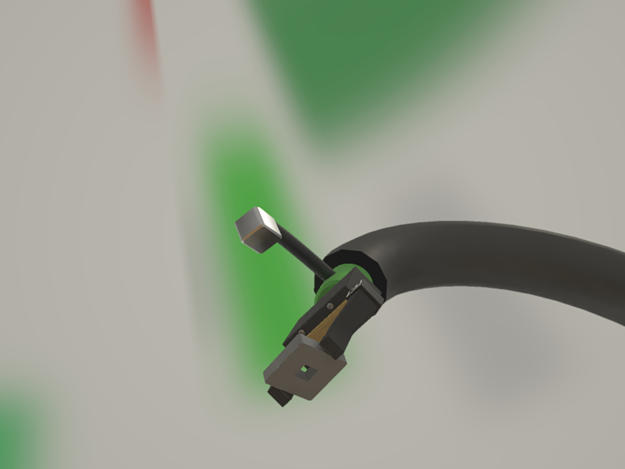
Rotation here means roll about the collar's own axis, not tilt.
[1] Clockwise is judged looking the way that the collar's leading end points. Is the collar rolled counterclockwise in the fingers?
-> no
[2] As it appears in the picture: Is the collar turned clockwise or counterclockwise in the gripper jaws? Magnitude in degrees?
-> 5° counterclockwise
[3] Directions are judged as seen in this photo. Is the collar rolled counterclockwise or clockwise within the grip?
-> counterclockwise
